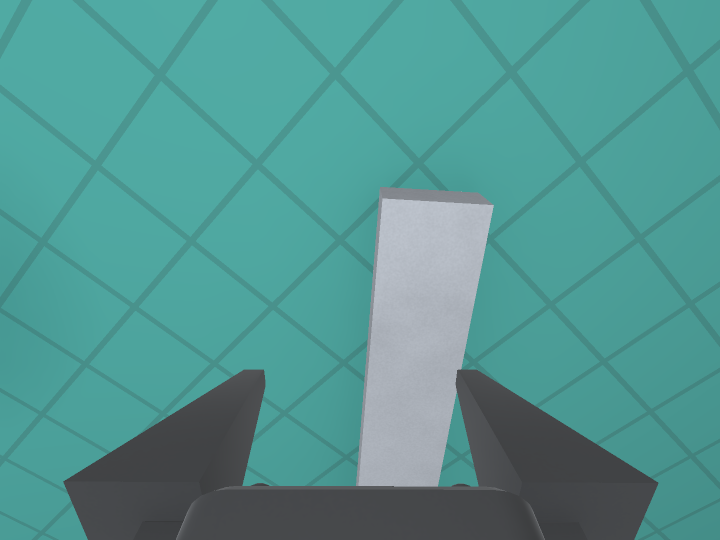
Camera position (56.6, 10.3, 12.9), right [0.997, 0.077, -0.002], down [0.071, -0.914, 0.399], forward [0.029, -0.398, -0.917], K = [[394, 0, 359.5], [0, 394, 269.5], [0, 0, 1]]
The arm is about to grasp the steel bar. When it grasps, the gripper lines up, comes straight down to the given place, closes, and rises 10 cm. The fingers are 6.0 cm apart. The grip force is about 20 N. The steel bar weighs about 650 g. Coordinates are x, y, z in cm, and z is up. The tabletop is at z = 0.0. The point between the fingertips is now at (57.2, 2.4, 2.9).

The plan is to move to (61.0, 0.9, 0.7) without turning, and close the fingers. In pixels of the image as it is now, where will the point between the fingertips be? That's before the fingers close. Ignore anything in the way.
(455, 376)

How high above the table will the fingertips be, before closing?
0.7 cm

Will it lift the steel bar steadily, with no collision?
No.

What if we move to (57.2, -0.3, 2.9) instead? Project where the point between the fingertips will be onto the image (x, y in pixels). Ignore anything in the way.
(354, 439)

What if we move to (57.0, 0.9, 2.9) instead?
(348, 412)

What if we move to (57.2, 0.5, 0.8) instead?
(356, 379)
